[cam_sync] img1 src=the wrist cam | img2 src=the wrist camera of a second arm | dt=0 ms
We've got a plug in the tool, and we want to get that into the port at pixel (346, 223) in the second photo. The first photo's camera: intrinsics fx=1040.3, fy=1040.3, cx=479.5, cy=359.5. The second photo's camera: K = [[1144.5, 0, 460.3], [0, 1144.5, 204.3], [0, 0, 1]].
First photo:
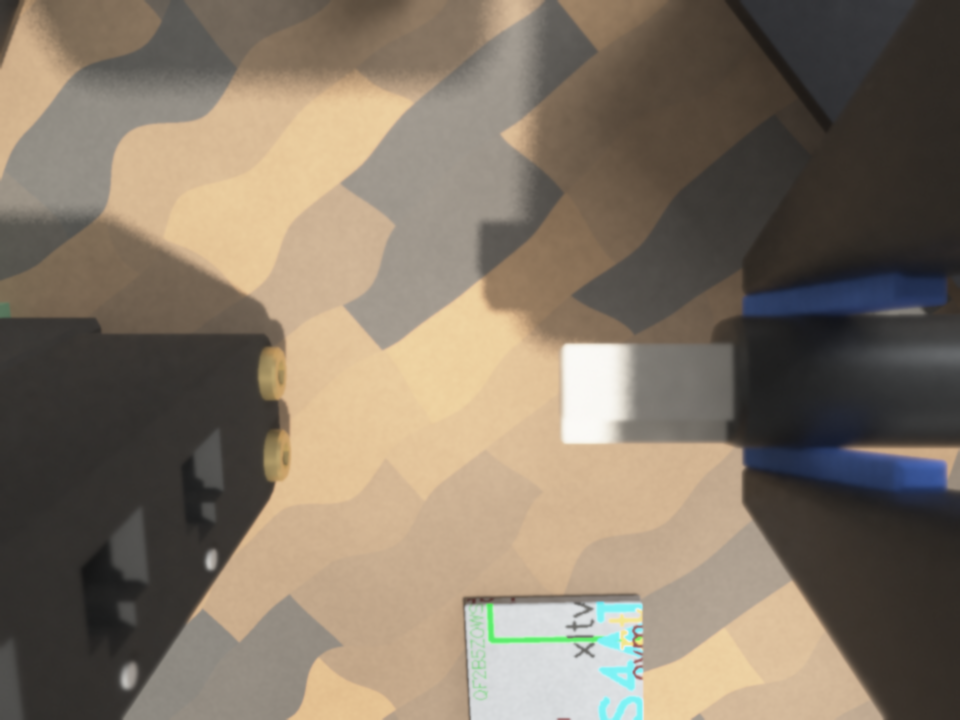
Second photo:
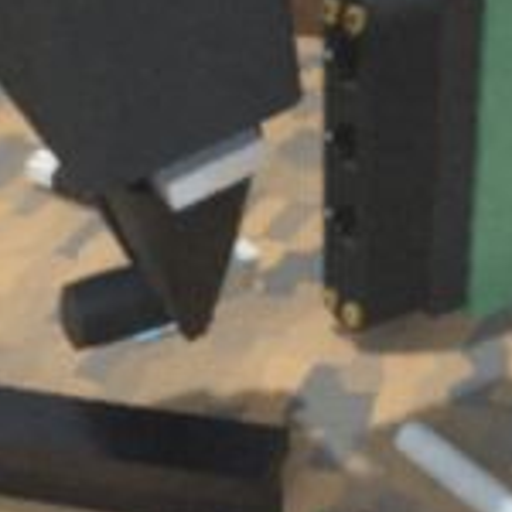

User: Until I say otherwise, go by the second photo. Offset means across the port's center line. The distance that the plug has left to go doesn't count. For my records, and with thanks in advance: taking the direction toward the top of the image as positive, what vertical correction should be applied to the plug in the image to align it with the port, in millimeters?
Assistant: +3 mm

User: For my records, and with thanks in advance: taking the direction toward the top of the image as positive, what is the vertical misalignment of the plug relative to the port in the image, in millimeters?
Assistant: -3 mm

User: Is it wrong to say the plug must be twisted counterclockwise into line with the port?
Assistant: No

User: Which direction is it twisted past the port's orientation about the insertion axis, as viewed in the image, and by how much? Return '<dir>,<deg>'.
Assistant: clockwise,15

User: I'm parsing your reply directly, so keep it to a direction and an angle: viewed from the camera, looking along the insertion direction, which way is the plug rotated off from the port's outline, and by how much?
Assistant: clockwise 15°

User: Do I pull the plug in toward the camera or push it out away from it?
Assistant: Push it out away from the camera, 10 mm.
